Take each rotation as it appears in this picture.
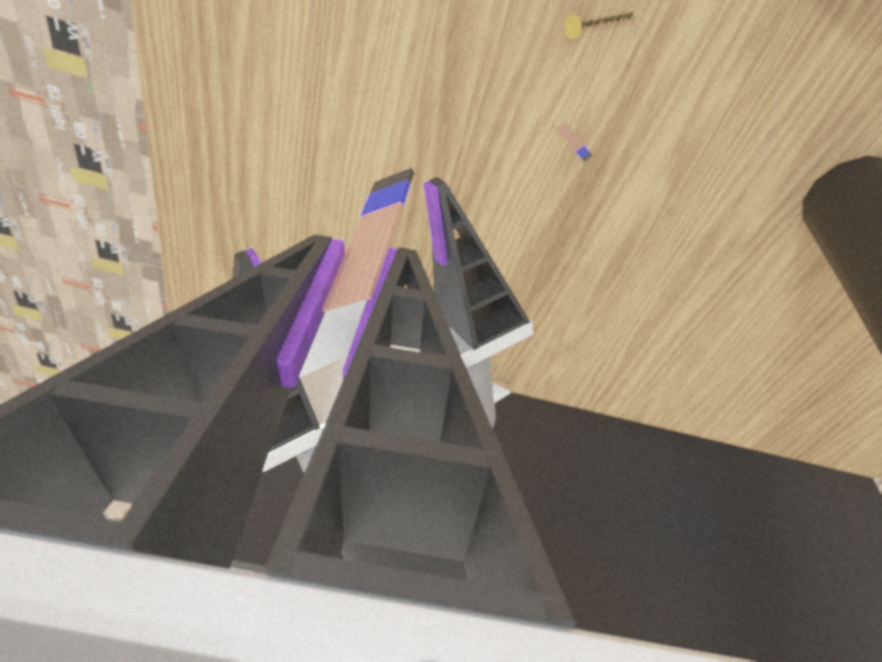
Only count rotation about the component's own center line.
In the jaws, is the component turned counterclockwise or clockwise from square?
counterclockwise

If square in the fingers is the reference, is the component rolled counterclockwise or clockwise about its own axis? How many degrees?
31 degrees counterclockwise
